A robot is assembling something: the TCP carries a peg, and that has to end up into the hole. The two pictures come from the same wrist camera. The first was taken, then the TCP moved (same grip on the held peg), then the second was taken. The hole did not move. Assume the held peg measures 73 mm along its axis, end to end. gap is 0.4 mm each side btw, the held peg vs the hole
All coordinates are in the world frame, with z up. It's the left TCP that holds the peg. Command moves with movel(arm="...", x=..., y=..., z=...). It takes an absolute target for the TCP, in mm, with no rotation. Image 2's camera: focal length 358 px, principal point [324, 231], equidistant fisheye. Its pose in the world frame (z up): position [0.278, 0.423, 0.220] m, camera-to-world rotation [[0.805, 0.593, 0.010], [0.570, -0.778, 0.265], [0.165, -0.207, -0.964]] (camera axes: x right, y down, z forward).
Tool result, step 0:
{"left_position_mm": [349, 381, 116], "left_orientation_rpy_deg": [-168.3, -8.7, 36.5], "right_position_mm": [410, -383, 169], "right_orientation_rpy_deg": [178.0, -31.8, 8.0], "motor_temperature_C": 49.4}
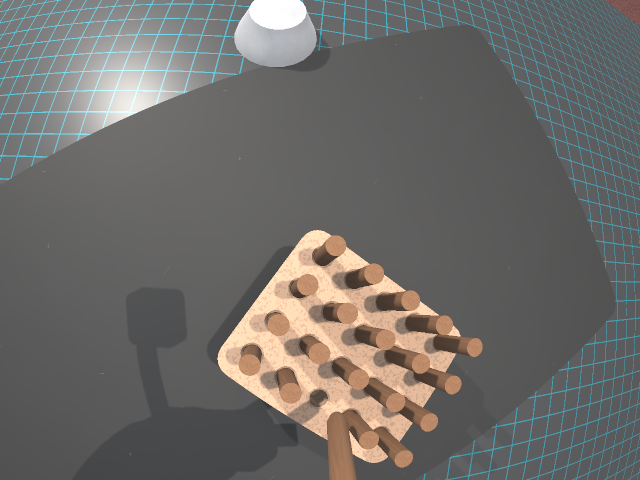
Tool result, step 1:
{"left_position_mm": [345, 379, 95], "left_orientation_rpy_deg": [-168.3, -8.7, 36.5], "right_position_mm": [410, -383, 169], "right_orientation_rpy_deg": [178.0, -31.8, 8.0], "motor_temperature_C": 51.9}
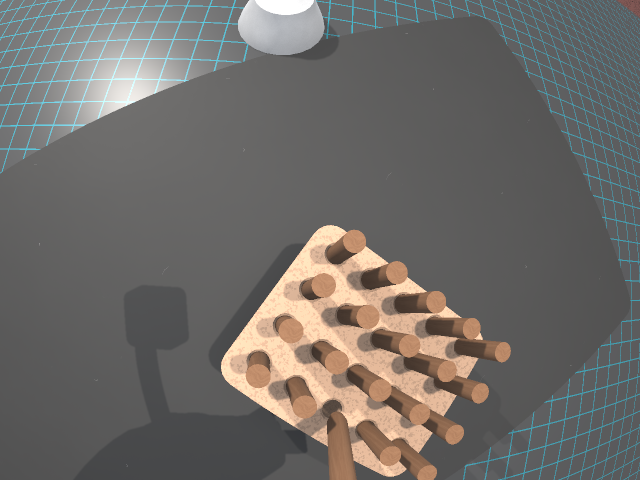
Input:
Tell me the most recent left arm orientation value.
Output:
[-168.3, -8.7, 36.5]

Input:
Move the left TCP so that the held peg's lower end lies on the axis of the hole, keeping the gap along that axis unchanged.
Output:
movel(arm="left", x=344, y=380, z=95)

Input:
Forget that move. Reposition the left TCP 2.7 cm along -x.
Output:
movel(arm="left", x=318, y=379, z=95)
